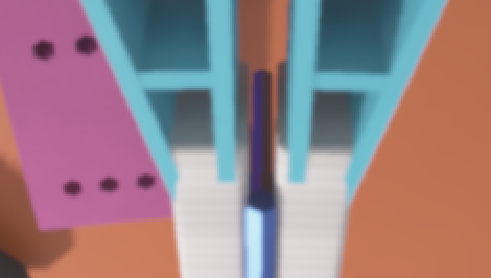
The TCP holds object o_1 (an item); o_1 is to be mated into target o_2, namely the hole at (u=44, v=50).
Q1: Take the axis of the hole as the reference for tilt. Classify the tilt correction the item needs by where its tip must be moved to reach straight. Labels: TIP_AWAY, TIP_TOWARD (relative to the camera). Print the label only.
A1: TIP_AWAY

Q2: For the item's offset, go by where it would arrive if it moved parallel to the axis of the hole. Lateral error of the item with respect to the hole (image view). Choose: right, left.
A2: Right

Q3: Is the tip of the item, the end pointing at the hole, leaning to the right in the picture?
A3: Yes

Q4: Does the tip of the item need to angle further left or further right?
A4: Further left

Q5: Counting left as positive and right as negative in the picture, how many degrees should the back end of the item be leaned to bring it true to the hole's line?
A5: -7°
